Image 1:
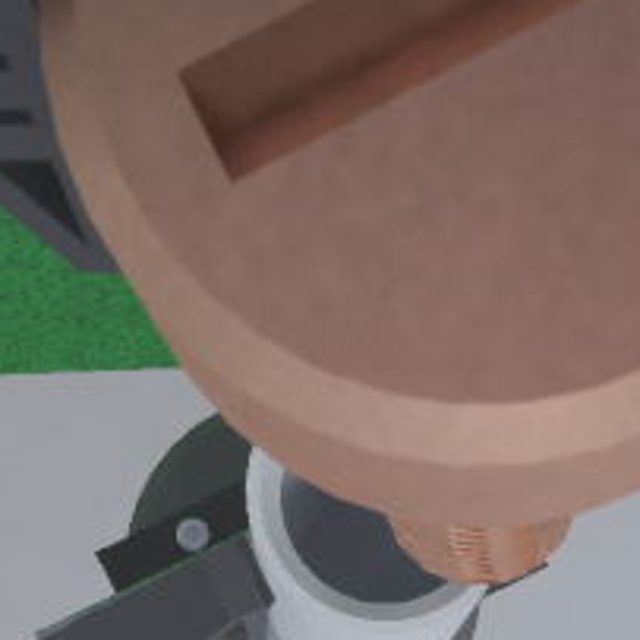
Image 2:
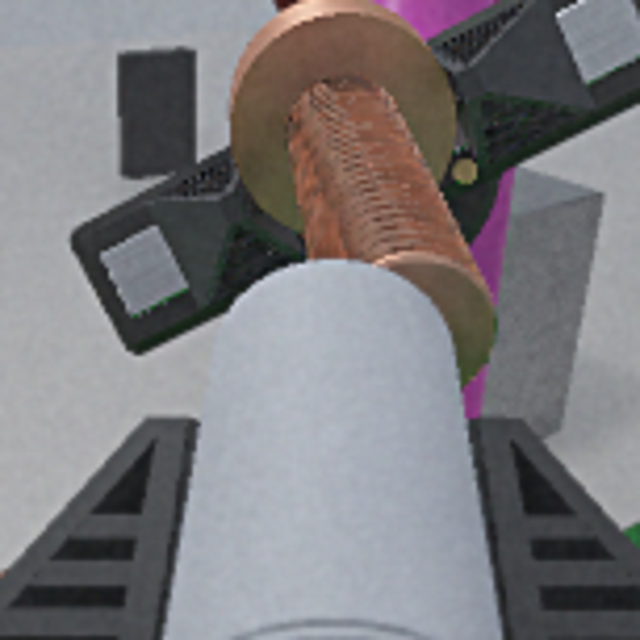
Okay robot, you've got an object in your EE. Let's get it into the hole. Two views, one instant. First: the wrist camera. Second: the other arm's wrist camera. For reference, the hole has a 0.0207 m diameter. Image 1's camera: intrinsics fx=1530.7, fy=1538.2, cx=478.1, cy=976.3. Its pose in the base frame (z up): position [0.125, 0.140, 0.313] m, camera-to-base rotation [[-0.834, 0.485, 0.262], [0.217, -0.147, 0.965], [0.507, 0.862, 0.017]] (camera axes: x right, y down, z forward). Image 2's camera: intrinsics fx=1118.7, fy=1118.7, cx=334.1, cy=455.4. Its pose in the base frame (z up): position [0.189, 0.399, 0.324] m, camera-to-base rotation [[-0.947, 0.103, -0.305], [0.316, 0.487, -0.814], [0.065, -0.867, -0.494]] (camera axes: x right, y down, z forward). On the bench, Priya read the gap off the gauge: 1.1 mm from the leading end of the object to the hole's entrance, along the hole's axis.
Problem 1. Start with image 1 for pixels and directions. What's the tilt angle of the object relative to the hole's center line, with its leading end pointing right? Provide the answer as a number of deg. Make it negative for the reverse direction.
6
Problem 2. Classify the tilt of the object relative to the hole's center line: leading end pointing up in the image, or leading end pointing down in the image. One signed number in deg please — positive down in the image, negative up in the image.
0
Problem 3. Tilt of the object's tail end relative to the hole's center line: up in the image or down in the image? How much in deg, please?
0 deg
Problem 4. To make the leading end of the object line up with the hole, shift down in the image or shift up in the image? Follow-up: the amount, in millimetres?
Down, 0.7 mm
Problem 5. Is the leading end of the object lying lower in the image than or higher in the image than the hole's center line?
Higher
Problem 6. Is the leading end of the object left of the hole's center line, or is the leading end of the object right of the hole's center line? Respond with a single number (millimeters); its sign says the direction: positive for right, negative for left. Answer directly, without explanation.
9.6
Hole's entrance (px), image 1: [383, 495]
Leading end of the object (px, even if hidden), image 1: [480, 487]
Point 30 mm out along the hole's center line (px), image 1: [402, 412]
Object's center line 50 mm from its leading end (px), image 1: [481, 314]
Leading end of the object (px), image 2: [413, 336]
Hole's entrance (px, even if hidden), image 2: [333, 369]
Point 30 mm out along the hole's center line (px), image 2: [333, 251]
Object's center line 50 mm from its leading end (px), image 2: [361, 183]
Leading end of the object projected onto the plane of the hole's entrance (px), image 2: [413, 342]
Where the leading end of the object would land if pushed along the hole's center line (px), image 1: [478, 490]
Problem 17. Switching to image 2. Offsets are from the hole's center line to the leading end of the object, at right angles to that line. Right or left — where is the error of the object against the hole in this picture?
Right
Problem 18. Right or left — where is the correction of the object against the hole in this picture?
Left
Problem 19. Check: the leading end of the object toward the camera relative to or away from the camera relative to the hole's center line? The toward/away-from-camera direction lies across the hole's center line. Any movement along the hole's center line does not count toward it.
Toward
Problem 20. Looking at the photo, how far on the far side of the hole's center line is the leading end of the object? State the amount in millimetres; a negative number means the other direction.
-3.0
